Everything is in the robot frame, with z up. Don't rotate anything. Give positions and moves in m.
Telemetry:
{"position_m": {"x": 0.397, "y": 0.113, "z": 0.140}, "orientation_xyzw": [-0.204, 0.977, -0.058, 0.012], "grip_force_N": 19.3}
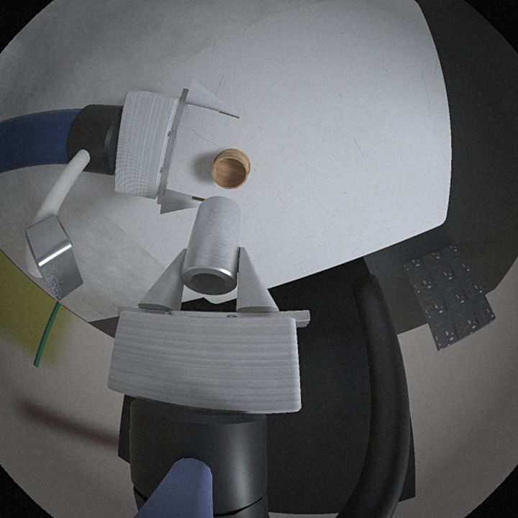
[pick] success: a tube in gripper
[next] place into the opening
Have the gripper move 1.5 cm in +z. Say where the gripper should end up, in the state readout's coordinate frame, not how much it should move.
{"x": 0.397, "y": 0.113, "z": 0.155}
